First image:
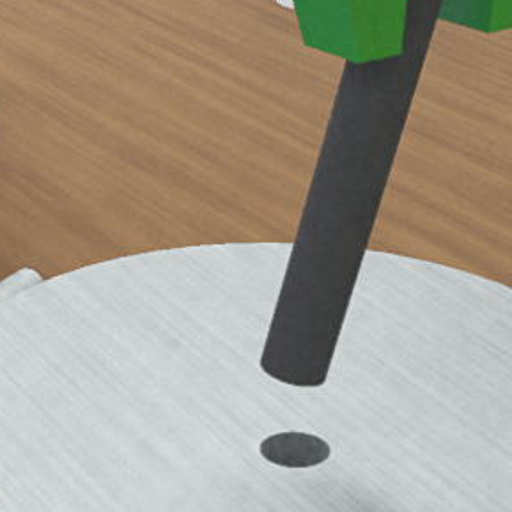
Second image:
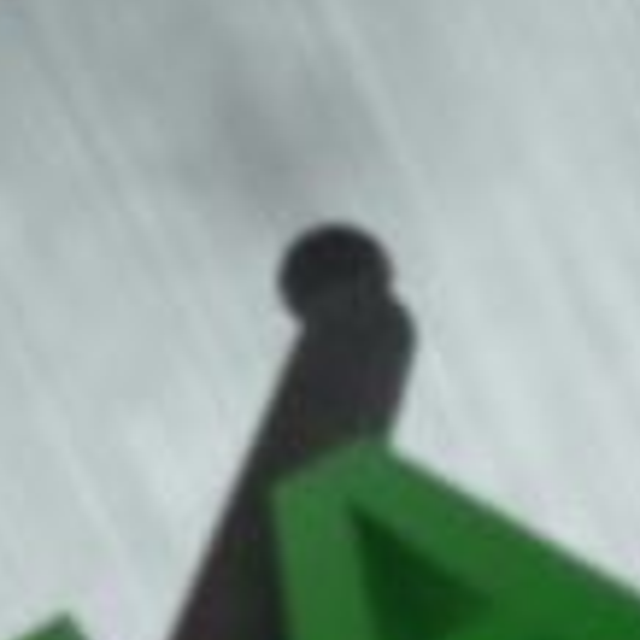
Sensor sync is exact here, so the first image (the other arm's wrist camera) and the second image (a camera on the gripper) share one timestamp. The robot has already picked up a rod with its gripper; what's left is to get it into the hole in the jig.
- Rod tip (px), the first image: (292, 370)
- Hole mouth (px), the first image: (294, 449)
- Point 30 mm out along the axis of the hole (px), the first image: (309, 136)
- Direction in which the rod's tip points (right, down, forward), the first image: [-0.23, 0.84, 0.49]
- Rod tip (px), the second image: (359, 336)
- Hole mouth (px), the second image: (335, 280)
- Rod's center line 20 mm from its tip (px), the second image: (305, 489)
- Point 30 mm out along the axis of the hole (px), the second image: (404, 498)
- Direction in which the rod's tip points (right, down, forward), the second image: [0.24, -0.18, 0.96]
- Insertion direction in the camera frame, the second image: [0.01, -0.17, 0.99]
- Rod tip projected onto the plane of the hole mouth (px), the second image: (343, 287)
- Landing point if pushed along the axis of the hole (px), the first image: (289, 447)
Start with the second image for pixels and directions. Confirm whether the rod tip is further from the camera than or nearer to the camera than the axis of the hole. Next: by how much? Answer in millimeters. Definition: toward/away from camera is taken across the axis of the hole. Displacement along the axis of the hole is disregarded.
1 mm further
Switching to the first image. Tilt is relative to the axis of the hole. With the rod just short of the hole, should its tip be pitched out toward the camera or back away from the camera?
Back away from the camera
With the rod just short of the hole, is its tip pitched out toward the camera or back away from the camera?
Out toward the camera
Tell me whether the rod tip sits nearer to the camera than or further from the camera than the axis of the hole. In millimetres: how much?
0 mm
